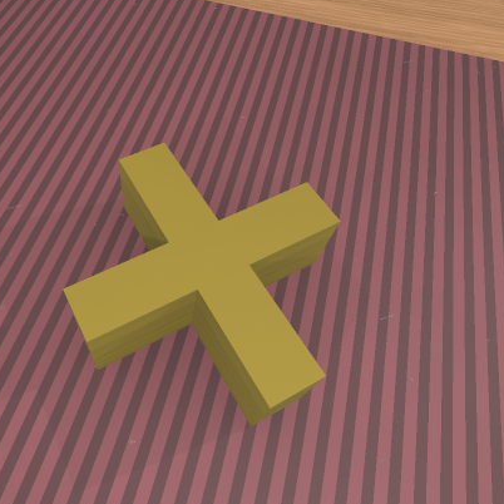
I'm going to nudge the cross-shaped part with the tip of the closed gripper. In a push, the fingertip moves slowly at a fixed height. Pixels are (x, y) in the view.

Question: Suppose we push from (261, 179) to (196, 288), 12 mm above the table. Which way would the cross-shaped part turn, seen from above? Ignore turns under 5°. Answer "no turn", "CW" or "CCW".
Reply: no turn
